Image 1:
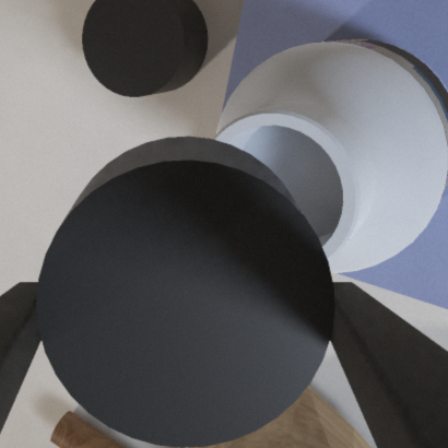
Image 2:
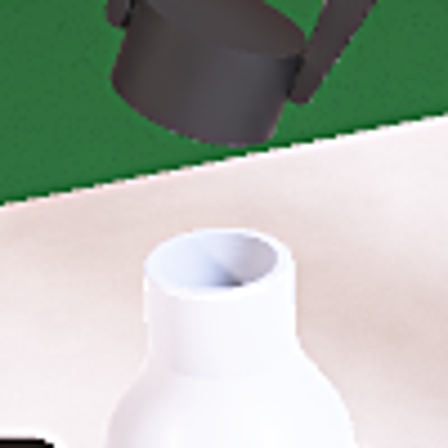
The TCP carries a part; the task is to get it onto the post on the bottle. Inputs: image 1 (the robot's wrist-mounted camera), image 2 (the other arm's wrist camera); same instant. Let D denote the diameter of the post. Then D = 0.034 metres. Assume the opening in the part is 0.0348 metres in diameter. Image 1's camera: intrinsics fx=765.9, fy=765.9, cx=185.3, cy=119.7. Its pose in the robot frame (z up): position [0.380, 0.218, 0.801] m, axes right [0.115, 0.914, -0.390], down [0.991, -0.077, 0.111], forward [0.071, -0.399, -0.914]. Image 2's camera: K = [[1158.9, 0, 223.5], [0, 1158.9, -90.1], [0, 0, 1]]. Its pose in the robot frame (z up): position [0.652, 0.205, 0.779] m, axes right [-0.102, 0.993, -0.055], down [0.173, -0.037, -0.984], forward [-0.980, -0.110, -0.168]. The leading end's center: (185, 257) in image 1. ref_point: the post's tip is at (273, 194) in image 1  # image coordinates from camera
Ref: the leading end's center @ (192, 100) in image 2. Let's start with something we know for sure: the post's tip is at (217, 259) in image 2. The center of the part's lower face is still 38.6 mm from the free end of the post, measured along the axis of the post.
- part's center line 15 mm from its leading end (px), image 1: (185, 290)
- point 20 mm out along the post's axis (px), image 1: (241, 217)
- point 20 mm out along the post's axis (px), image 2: (212, 176)
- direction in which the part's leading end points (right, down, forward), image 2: [-0.33, 0.91, 0.24]
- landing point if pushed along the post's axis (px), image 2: (203, 264)
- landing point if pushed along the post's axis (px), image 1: (260, 204)
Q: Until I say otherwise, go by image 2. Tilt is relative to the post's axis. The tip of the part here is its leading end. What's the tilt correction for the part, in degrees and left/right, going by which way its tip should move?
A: 22.1° right
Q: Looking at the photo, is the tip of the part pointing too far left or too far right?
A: It's pointing too far left.
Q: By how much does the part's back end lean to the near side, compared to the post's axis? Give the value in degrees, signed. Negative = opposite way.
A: 6.3
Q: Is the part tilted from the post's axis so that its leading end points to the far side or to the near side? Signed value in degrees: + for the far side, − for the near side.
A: 6.3
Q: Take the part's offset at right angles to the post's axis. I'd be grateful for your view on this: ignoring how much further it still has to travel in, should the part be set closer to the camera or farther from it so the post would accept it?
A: farther
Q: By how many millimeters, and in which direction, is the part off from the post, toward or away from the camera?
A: 2 mm toward the camera
